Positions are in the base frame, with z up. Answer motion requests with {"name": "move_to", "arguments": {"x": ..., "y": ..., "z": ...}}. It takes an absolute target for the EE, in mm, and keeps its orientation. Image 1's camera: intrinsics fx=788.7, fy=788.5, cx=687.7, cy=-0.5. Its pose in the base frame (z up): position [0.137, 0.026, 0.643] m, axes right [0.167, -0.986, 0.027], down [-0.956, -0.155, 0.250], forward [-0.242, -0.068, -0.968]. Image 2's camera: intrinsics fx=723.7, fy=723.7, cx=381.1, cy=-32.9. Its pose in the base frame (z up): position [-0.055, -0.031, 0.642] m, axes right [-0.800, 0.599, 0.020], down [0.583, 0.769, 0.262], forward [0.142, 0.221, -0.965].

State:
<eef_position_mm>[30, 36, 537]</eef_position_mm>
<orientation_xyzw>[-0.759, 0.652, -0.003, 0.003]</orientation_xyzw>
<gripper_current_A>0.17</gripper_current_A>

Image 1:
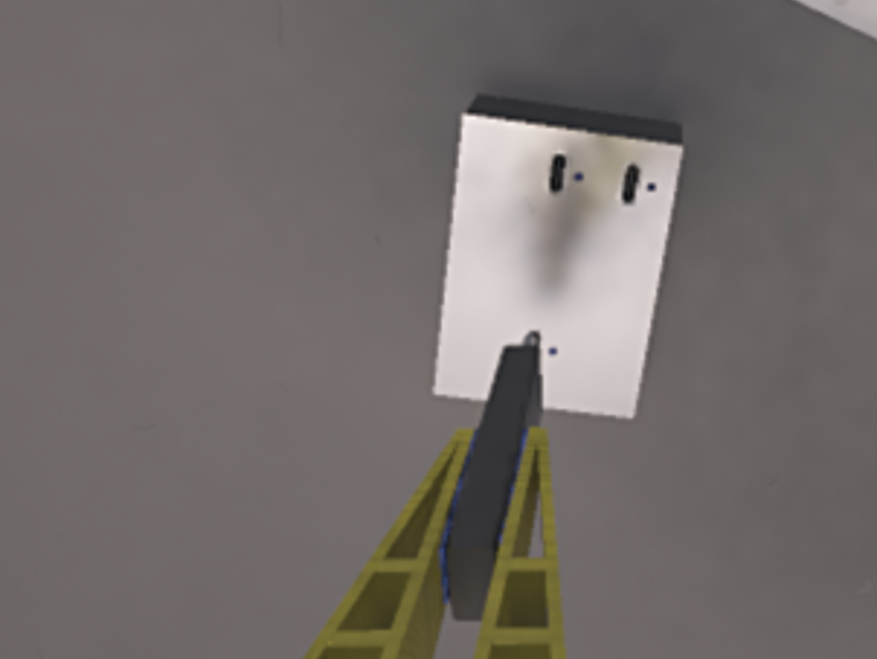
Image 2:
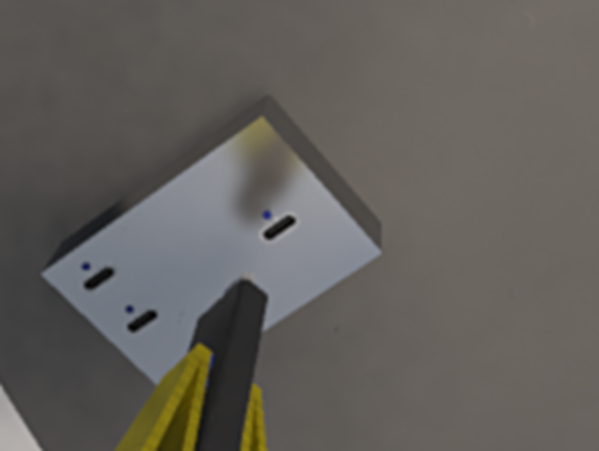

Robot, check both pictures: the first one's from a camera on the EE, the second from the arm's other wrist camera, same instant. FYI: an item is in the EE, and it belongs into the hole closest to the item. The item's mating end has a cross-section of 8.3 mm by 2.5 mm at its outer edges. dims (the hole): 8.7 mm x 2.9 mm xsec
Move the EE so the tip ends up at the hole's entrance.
{"name": "move_to", "arguments": {"x": 21, "y": 36, "z": 525}}
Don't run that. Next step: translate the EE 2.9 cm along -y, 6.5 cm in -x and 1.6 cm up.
{"name": "move_to", "arguments": {"x": -35, "y": 7, "z": 553}}
